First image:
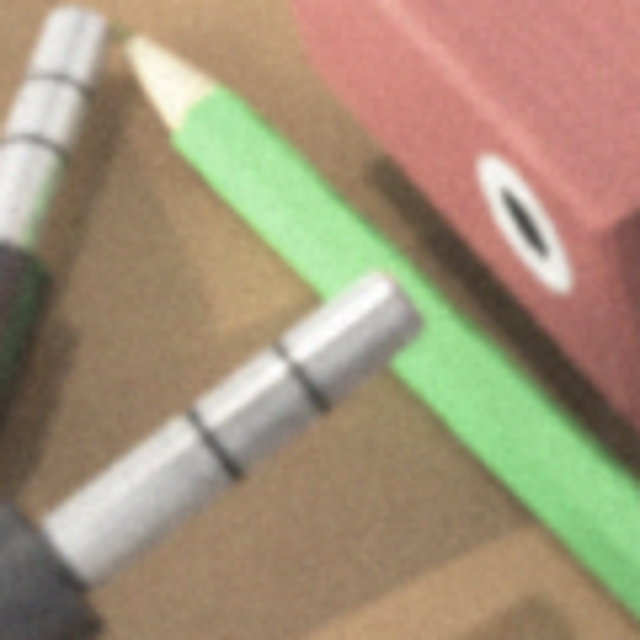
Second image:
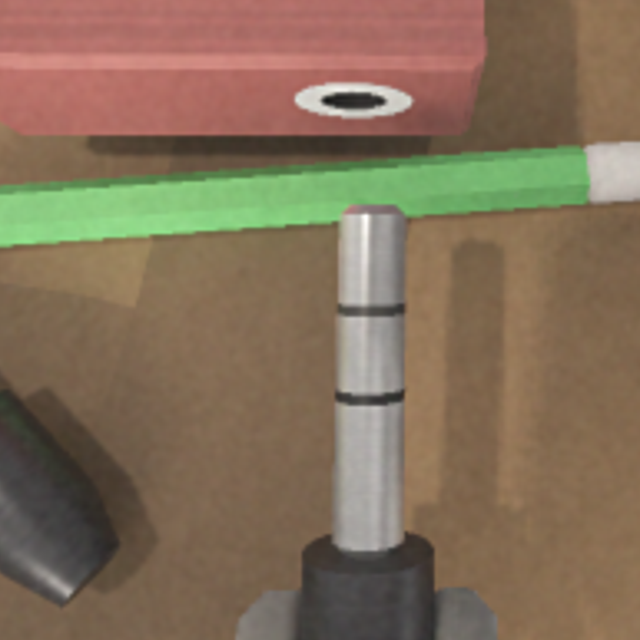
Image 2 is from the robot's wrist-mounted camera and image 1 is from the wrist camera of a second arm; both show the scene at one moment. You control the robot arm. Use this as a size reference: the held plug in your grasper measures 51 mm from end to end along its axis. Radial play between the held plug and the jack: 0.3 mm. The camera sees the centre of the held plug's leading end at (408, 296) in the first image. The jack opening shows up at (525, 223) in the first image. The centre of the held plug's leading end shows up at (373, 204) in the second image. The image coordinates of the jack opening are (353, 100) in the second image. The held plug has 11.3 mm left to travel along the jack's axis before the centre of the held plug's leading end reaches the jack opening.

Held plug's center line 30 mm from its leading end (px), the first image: (59, 565)
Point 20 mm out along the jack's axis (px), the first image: (299, 366)
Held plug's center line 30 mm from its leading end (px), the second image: (368, 550)
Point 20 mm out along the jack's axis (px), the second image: (347, 301)
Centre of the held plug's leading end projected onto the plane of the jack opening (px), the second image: (375, 92)
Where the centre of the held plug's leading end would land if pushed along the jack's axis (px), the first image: (535, 215)
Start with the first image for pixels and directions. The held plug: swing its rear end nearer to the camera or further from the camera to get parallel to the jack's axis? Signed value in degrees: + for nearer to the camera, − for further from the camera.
7
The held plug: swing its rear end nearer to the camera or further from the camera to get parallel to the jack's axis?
Nearer
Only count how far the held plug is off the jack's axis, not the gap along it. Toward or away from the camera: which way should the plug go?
Away from the camera
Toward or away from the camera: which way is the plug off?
Toward the camera
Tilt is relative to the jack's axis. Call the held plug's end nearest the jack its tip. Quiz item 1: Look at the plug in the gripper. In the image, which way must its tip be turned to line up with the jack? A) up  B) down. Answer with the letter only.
B
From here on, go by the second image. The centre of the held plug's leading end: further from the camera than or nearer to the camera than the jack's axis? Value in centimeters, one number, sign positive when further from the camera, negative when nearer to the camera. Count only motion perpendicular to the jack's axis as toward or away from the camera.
-0.33
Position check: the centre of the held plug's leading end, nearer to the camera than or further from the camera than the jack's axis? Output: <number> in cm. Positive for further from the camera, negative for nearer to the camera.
-0.33
